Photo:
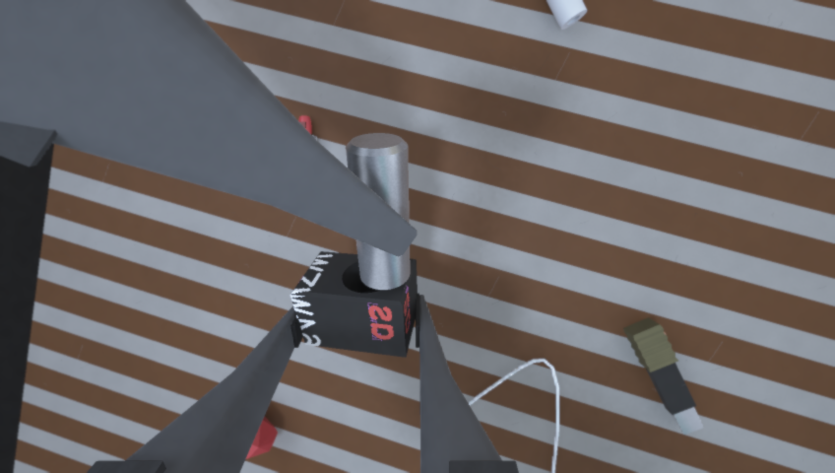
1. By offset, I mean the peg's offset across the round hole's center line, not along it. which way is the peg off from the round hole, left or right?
right

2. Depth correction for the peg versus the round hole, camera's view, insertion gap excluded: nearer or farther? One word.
farther

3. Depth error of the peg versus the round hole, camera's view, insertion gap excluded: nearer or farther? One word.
nearer

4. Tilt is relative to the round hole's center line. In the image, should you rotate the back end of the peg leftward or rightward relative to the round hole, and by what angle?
Leftward, 2°
